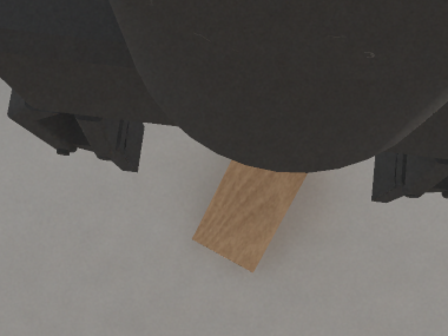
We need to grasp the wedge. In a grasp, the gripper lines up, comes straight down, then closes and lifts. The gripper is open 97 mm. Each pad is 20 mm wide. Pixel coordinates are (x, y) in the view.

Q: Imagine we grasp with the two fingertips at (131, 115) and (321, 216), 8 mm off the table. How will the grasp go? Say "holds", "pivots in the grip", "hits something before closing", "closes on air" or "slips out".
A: holds
